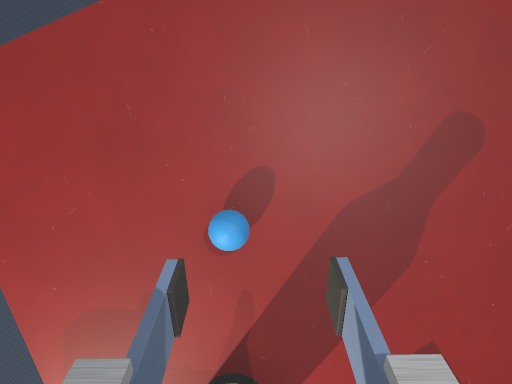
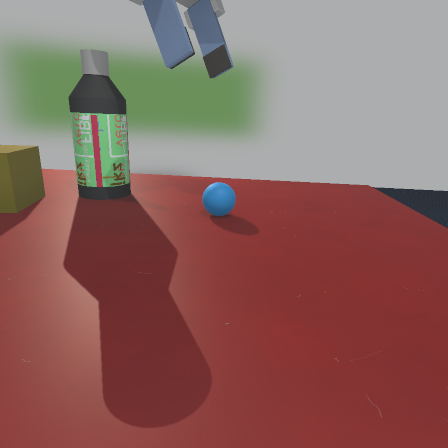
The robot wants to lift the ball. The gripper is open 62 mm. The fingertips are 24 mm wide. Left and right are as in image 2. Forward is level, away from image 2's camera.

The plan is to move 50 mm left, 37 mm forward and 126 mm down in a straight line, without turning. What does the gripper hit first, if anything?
The bottle
